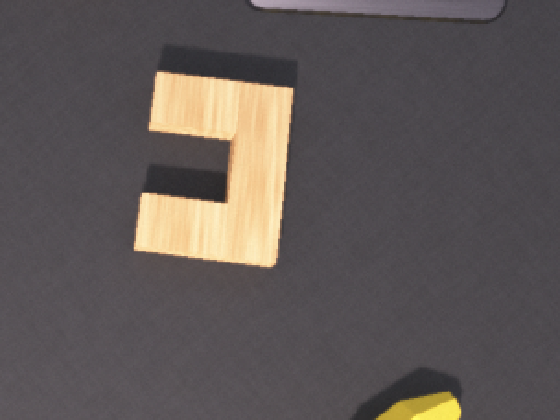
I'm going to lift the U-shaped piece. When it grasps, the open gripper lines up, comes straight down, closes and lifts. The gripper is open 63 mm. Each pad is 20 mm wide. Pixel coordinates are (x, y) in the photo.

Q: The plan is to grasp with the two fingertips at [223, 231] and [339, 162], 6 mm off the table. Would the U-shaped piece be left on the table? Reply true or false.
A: true
